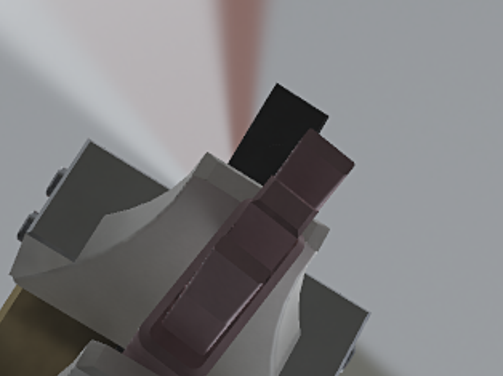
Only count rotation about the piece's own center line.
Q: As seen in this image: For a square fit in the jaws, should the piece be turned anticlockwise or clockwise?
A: anticlockwise
